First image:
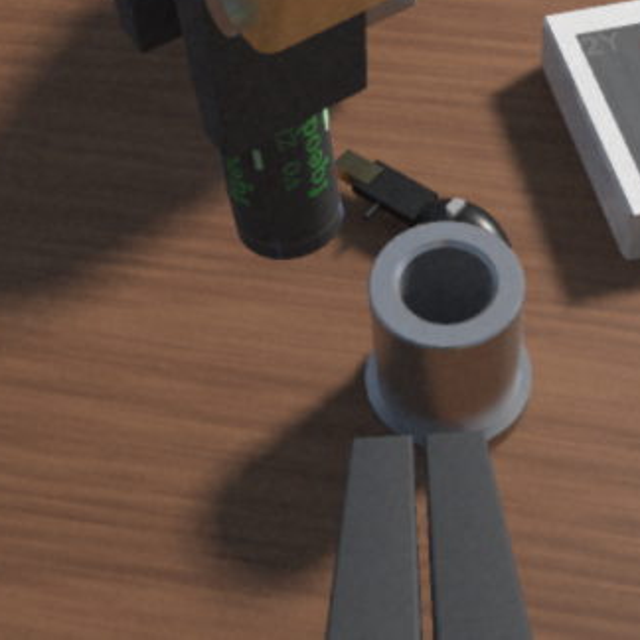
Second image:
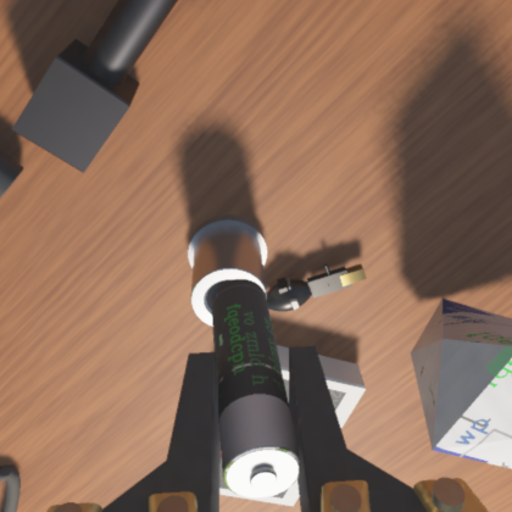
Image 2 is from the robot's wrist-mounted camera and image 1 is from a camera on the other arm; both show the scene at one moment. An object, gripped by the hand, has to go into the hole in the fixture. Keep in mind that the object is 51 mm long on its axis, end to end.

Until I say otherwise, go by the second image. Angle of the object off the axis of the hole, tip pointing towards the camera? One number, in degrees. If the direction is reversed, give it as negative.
0

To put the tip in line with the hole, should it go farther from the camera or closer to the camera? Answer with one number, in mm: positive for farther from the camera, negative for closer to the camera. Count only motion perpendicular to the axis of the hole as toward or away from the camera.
23.1

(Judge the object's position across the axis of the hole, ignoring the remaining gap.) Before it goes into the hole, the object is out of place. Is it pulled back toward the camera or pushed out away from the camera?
Pulled back

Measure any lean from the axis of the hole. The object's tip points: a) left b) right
a

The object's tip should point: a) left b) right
b

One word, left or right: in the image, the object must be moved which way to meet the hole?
left

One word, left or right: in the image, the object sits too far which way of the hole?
right
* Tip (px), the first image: (289, 220)
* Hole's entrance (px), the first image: (446, 281)
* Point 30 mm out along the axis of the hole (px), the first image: (442, 155)
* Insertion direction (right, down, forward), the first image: [0.02, 0.69, 0.72]
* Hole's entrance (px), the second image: (229, 300)
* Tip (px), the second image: (238, 300)
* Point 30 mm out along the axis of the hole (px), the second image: (231, 368)
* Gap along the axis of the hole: 29.6 mm
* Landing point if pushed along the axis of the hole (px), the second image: (235, 239)
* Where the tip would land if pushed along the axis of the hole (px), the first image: (310, 341)

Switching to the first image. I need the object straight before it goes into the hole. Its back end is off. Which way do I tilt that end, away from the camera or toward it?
Toward the camera.

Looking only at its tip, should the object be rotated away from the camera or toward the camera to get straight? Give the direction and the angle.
Away from the camera, 3°
